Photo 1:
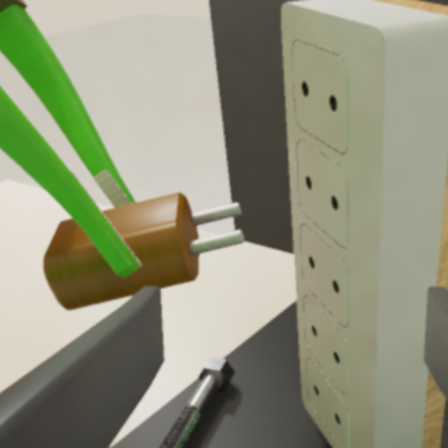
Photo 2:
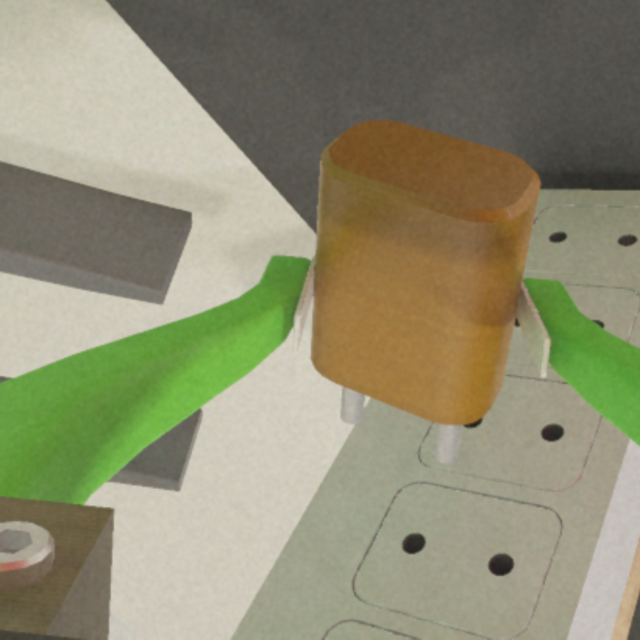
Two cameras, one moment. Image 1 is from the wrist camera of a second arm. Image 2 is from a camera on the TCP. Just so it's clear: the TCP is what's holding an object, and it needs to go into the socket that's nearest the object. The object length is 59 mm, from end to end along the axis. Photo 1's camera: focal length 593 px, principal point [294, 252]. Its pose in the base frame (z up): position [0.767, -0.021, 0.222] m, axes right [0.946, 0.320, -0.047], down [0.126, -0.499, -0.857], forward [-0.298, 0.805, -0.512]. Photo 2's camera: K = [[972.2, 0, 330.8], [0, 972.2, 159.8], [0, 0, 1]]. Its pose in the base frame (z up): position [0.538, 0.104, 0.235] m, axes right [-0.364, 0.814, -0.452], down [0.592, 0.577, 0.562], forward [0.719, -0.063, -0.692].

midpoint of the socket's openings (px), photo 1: [321, 192]
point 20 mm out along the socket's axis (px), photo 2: [429, 485]
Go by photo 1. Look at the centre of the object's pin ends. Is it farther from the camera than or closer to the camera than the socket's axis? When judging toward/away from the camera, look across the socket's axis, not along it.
closer
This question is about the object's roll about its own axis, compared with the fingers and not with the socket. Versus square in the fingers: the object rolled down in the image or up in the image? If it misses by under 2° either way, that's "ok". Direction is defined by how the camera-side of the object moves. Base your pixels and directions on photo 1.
down
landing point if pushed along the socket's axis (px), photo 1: [326, 199]
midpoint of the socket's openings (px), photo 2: [456, 553]
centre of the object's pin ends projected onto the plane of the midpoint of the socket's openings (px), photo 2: [440, 544]
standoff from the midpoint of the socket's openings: 31 mm
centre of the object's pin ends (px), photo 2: [397, 437]
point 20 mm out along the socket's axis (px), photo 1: [268, 205]
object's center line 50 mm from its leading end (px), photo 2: [424, 212]
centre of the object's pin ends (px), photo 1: [241, 221]
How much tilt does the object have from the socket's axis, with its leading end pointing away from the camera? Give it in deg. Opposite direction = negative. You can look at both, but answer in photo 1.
-21
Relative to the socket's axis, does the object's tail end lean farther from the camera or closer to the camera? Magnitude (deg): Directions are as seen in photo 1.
farther, 21°
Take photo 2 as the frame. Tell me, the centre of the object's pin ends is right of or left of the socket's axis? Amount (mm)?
left, 2 mm
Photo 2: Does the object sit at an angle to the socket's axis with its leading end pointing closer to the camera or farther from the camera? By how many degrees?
farther, 5°
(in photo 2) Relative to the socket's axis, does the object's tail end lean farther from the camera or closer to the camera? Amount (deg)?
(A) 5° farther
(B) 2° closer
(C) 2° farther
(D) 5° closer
D
